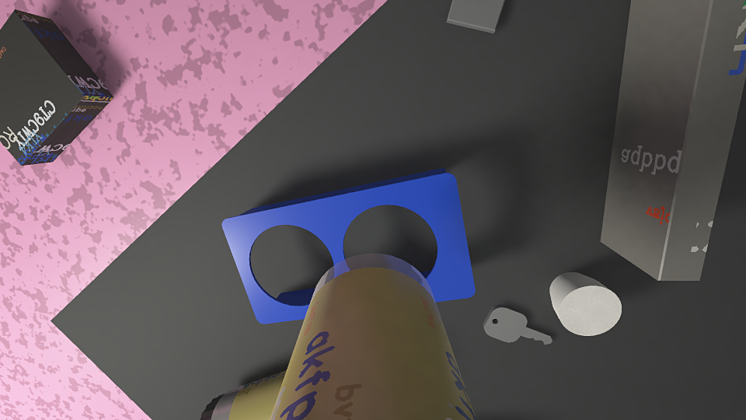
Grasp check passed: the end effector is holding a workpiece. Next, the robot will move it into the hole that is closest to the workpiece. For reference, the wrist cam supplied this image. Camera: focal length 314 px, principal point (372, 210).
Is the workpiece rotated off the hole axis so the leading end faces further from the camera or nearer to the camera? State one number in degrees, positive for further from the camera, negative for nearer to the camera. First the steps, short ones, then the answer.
If it were straight, the workpiece would be seen about 34° from end-on
It's seen about 33° from end-on
Its rear end leans 34 - 33 = 1° nearer to the camera, so its leading end points further from the camera
Final answer: +1

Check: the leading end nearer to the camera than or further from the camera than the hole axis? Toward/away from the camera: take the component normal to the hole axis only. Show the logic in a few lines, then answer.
Leading end at (373, 307), hole at (389, 250)
Gap along the axis ≈ 47.0 mm
Pushed straight in, it lands at (384, 260)
Its miss has a component of 10.6 px further from the camera
Scale that way ≈ 1.61 px/mm
Offset = 10.6 / 1.61 = 6.6 mm
Final answer: further

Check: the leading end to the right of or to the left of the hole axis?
left

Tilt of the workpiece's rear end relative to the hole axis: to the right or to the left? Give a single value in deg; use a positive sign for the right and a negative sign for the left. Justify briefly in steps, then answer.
Leading end at (373, 307)
50 mm back along its center line: (373, 411)
If it were straight, that would be at (347, 410)
The difference has a component of 25.0 px to the right
At about 3.64 px/mm, that's 25.0 / 3.64 = 6.9 mm
Its rear end leans asin(6.9 / 50) = 8° that way, so its leading end points to the left
Final answer: +8
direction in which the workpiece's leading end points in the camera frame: [0.00, -0.27, 0.96]
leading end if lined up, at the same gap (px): (379, 295)
